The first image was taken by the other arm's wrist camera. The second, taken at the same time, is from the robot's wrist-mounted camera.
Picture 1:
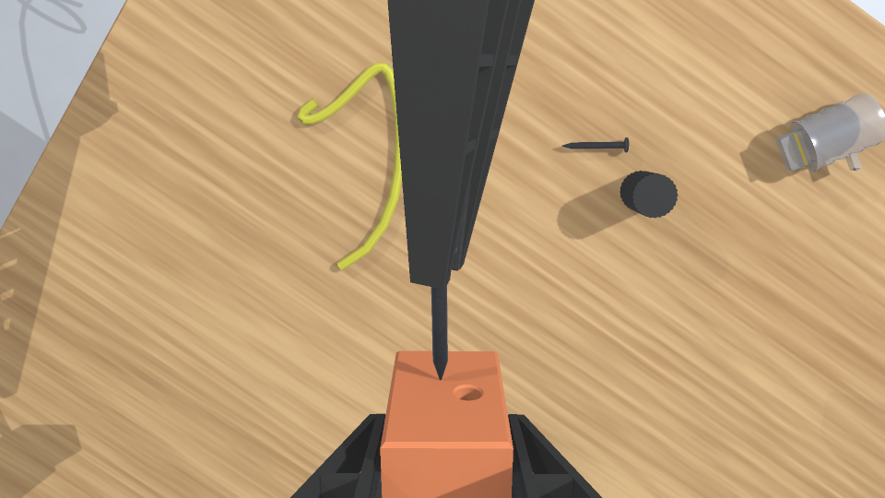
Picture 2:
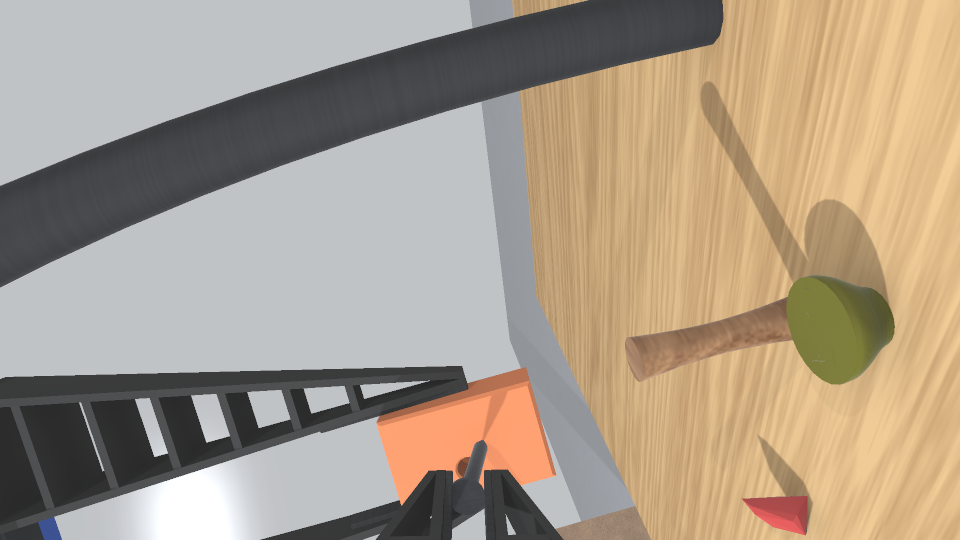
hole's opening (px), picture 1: [468, 392]
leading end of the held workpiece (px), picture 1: [440, 379]
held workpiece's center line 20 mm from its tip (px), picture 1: [439, 303]
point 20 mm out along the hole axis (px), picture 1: [469, 309]
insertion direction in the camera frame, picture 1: [0.00, 0.95, 0.30]
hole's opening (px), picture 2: [468, 468]
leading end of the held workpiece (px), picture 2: [482, 440]
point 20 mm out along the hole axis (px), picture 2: [467, 501]
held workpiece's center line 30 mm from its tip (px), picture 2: [468, 489]
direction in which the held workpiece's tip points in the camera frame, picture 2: [0.11, -0.11, 0.99]
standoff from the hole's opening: 0.1 mm
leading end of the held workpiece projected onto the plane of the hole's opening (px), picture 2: [482, 440]
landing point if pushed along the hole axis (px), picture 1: [440, 380]
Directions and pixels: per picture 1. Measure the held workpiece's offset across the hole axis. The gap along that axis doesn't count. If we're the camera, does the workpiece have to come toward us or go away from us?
toward us
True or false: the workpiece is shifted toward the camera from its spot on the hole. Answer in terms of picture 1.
False
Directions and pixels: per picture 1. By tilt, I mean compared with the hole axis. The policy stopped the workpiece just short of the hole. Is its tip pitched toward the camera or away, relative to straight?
Its tip is pitched away from the camera.
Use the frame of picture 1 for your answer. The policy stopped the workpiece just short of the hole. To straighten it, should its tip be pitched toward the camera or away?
Its tip should be pitched toward the camera.
